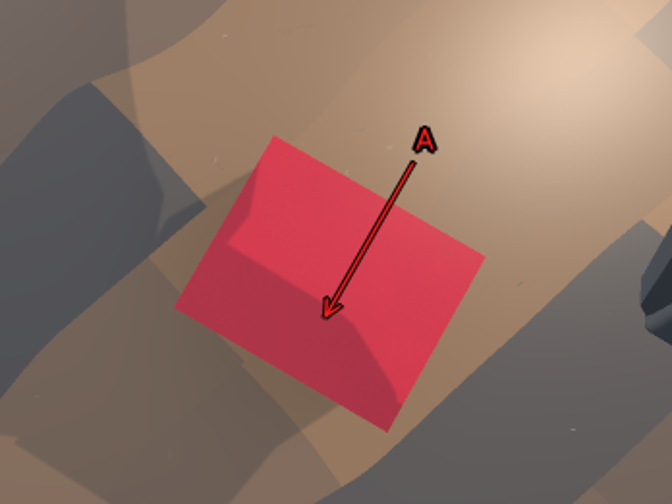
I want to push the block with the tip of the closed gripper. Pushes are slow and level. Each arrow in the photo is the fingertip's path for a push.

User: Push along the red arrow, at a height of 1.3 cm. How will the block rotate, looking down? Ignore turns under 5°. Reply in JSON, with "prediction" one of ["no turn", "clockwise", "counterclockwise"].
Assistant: {"prediction": "clockwise"}
